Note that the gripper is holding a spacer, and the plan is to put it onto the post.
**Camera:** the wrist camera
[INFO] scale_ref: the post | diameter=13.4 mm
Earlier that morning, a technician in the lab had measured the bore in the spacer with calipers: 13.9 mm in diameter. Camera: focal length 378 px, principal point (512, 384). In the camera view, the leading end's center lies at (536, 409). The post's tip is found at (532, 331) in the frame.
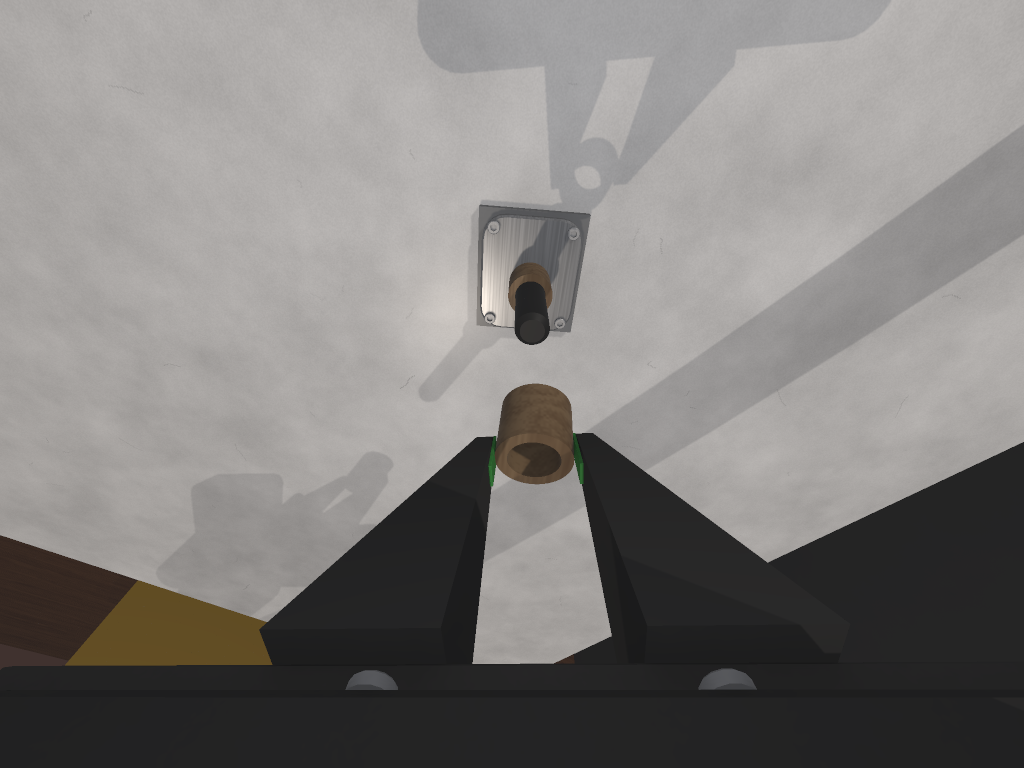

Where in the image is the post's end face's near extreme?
(531, 319)

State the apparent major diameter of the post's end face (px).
25 px

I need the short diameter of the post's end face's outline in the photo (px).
23 px

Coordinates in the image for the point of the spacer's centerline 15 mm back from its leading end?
(534, 449)

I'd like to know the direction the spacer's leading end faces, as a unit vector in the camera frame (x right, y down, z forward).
[0.08, -0.64, 0.76]

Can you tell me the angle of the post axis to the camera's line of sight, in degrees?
26°

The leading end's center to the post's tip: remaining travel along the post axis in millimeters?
40.6 mm

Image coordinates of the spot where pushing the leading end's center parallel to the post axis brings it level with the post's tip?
(532, 345)

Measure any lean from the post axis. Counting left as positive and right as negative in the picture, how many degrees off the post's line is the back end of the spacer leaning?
4°

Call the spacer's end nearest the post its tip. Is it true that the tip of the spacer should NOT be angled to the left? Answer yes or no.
no

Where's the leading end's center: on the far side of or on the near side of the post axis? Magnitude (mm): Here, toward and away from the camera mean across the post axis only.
far side, 5.7 mm

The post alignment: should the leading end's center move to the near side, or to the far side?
near side

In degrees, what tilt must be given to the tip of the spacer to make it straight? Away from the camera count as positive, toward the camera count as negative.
+7°

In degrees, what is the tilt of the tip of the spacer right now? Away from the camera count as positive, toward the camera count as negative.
-7°
